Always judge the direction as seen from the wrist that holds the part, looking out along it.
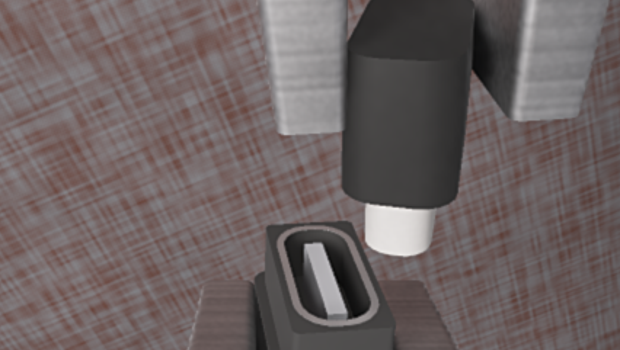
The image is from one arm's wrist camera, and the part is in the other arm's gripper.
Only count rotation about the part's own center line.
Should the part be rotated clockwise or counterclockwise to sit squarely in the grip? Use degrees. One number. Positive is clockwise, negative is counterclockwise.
-18
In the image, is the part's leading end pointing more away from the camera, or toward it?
Away
